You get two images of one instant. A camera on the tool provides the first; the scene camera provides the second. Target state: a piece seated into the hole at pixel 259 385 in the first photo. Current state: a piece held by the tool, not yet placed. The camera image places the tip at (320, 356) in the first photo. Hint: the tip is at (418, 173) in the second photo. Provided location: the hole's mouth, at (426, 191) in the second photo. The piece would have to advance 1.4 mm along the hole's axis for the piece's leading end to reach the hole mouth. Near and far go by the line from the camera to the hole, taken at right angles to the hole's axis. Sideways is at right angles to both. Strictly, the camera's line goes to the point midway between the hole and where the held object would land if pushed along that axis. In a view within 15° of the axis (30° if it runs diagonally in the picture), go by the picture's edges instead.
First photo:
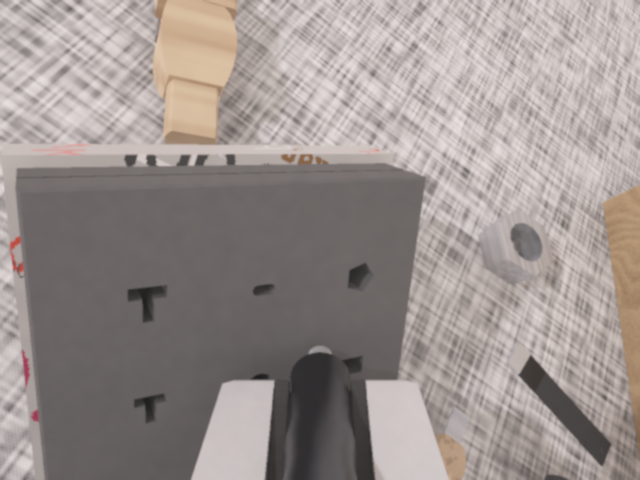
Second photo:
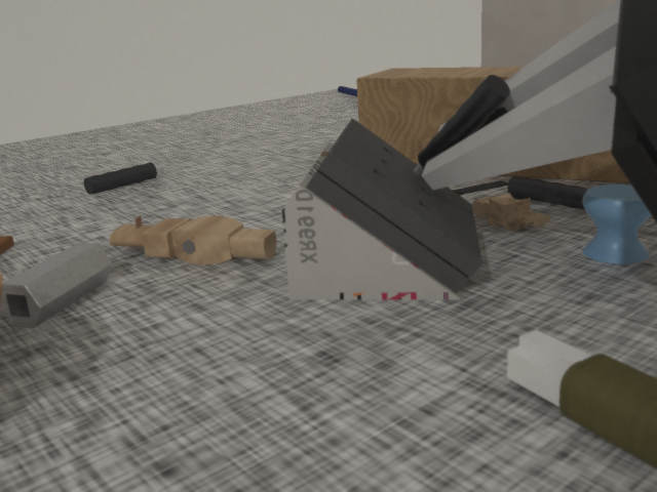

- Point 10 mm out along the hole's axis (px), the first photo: (286, 424)
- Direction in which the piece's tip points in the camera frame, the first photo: [0.00, -0.31, 0.95]
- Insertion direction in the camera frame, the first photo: [-0.46, -0.31, 0.83]
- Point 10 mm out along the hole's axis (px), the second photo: (445, 166)
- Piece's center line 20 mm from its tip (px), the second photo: (454, 134)
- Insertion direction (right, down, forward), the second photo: [-0.56, 0.75, 0.35]
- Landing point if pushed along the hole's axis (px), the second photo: (416, 176)
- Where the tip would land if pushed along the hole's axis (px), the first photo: (315, 351)
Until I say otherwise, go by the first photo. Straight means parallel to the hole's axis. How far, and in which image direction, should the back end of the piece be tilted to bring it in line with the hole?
22° to the right
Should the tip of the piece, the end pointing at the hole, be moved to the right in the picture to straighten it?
No
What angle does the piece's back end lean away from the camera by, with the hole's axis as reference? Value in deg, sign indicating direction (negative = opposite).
-17
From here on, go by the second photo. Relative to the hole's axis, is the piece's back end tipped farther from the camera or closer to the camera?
Closer
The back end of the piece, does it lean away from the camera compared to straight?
No
